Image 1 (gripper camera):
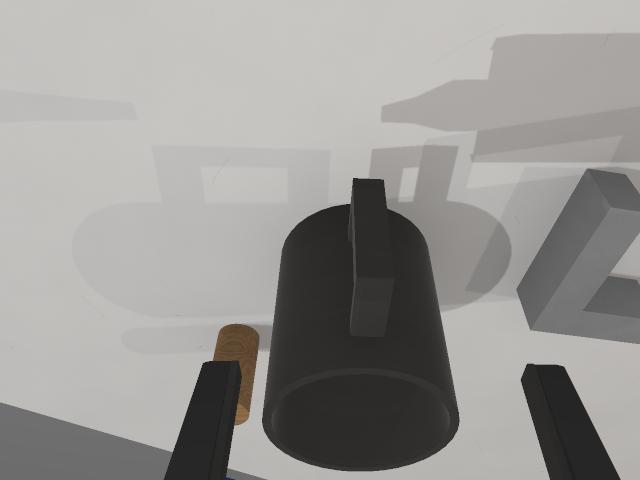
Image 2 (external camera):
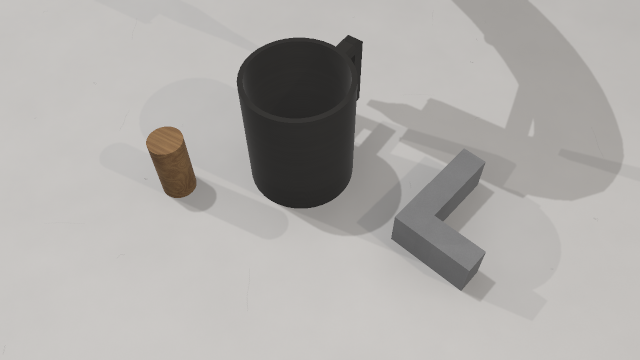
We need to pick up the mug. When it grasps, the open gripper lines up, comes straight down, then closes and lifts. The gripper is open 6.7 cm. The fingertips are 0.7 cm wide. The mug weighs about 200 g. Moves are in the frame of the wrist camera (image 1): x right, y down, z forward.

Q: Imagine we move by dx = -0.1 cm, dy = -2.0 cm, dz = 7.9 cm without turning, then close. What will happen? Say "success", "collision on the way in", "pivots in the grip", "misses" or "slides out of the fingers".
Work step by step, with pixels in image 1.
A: Open fingertips: (267, 266) and (441, 267)
Their height above the table: 4.4 cm
Way in: clear.
The fingers overlap it by 4.4 cm from their tips.
Width at the pads: 1.1 cm
Once gripped, the pads press on it head-on.
Weight: about 200 g
Center of mass: (357, 312), 3.1 cm horizontally from the middle of where it's gripped
The pads can hold that.
Answer: success

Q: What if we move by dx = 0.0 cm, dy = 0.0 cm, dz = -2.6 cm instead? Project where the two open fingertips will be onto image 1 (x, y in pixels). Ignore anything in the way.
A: (220, 400) and (575, 404)

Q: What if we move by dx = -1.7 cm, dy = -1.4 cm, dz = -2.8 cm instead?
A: (126, 326) and (487, 329)

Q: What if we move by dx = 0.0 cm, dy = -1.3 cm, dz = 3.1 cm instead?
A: (256, 299) and (482, 301)

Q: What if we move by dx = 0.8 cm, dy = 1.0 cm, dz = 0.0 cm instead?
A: (275, 410) and (557, 413)

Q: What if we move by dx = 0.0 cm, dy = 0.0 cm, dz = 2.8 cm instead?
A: (255, 344) and (485, 346)

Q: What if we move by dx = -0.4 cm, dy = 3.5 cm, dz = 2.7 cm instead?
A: (240, 465) and (472, 469)

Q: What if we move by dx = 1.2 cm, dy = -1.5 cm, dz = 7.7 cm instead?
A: (302, 279) and (478, 280)

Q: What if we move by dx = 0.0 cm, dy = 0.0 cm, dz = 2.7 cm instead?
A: (254, 345) and (487, 347)
